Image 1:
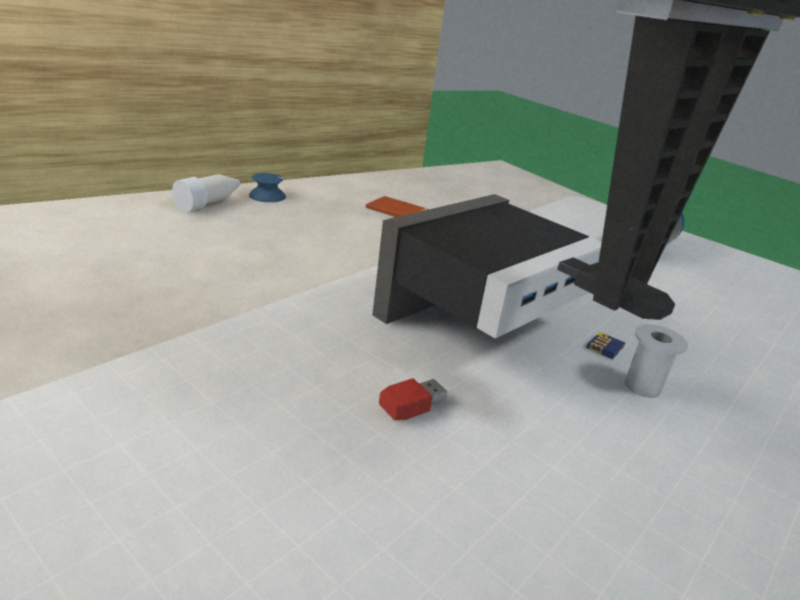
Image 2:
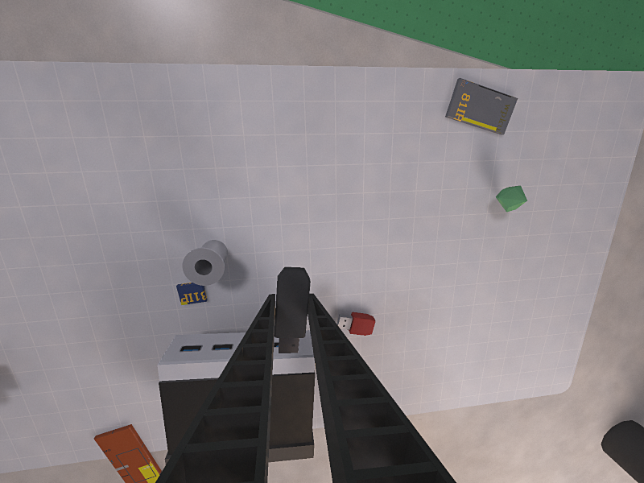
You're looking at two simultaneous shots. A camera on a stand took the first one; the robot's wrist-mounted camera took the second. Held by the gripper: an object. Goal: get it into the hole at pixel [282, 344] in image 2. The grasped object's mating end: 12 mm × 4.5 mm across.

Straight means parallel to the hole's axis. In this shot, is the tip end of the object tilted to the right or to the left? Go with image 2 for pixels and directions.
It's tilted to the left.

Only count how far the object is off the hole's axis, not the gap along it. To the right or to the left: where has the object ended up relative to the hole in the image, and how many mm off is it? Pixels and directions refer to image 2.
To the right, 4 mm

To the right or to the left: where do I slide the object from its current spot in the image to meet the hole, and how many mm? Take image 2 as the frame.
To the left, 4 mm

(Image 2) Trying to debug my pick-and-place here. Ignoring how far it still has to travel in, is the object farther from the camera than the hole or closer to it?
Closer

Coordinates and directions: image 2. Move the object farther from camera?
Yes

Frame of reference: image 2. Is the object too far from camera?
No
